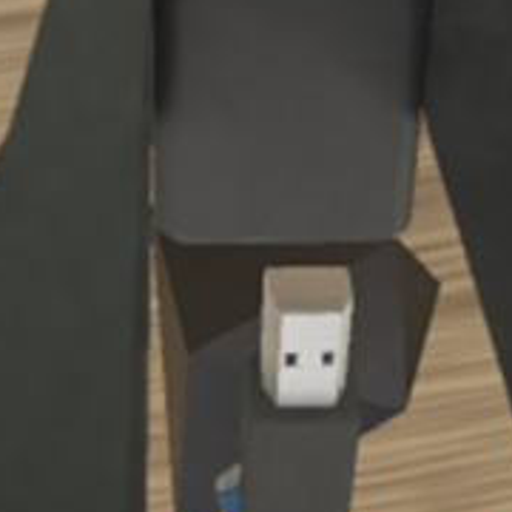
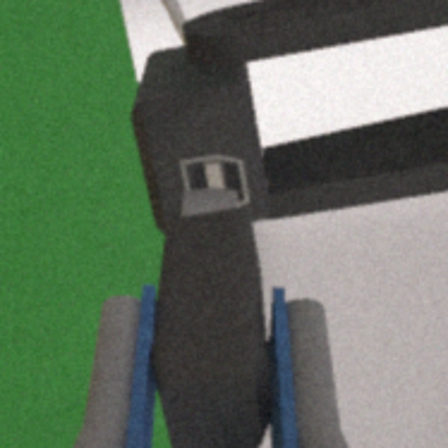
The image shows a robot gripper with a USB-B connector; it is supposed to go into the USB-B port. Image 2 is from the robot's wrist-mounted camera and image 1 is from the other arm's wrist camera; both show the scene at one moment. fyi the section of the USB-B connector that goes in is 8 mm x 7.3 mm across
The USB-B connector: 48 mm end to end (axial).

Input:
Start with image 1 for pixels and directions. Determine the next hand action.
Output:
It's lined up and straight, so slide it straight in.
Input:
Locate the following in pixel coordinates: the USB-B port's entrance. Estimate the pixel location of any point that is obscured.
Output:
(314, 207)
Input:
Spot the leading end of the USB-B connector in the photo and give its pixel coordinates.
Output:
(309, 289)
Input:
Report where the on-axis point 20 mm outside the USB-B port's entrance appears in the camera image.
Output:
(302, 372)
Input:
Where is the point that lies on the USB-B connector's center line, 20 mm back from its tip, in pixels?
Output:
(298, 439)
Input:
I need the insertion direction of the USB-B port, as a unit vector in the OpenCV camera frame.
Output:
[0.00, -0.91, -0.42]
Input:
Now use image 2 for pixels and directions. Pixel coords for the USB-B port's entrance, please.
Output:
(215, 185)
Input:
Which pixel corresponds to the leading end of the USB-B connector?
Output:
(214, 212)
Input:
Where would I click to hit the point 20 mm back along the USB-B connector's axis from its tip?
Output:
(213, 278)
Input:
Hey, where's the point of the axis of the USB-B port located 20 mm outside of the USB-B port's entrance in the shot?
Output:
(216, 242)
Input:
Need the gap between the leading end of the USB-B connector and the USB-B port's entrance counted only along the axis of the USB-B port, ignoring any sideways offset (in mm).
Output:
10
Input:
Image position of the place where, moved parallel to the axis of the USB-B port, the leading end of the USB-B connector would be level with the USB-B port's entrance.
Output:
(214, 186)
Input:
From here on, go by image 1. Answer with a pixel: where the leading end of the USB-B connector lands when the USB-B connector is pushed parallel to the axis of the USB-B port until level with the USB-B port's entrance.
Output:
(315, 205)
